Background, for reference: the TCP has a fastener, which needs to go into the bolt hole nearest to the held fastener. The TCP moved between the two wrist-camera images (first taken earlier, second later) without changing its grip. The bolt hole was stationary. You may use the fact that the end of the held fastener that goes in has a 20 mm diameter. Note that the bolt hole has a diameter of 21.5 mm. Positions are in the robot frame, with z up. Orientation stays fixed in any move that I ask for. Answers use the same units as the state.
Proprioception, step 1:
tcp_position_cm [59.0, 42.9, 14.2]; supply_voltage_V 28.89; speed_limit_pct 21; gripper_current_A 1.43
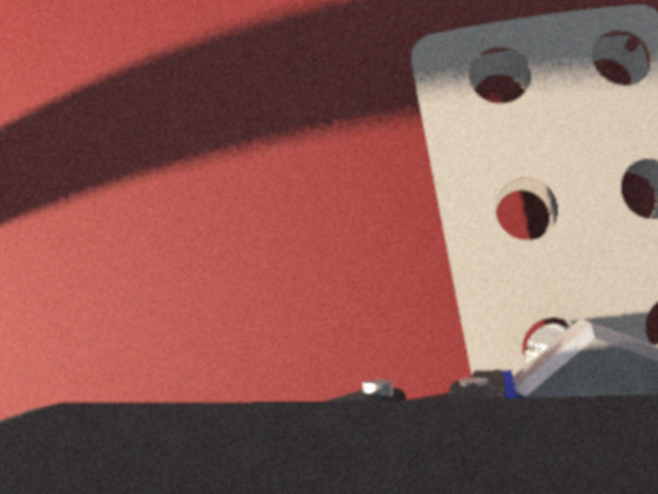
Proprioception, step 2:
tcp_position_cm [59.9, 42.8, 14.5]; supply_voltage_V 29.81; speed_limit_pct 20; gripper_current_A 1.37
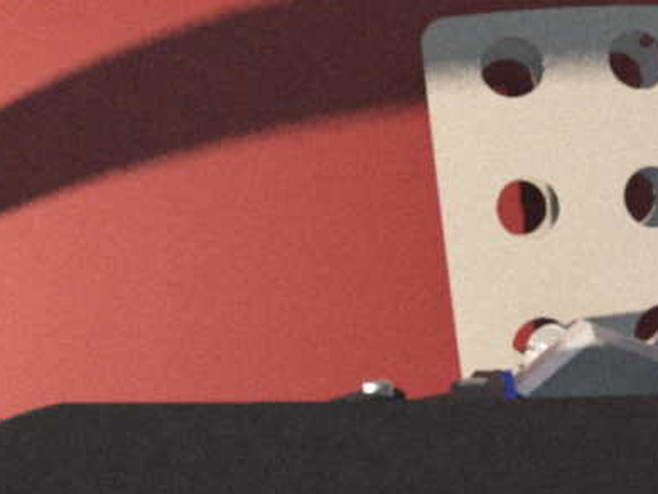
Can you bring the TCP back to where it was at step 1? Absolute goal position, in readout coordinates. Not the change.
[59.0, 42.9, 14.2]
